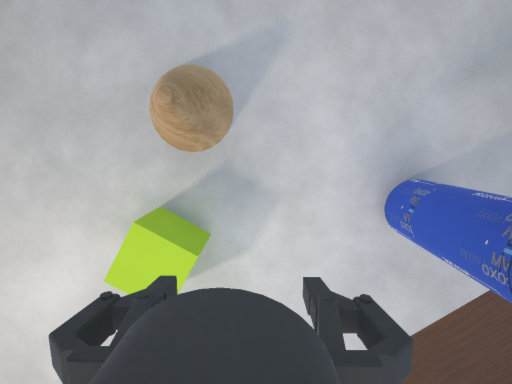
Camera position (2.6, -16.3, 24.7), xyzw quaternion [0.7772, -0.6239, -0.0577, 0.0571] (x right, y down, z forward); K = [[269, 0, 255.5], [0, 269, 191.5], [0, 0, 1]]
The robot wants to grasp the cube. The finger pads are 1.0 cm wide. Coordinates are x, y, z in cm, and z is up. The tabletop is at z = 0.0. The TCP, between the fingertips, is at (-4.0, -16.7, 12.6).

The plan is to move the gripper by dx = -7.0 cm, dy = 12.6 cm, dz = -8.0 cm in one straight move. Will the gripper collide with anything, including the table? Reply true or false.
true

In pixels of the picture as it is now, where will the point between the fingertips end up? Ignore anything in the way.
(77, 282)

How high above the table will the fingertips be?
4.6 cm

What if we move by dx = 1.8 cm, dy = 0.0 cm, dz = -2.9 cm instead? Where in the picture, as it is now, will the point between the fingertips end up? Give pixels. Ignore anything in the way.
(249, 232)

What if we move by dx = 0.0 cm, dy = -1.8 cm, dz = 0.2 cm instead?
(276, 295)
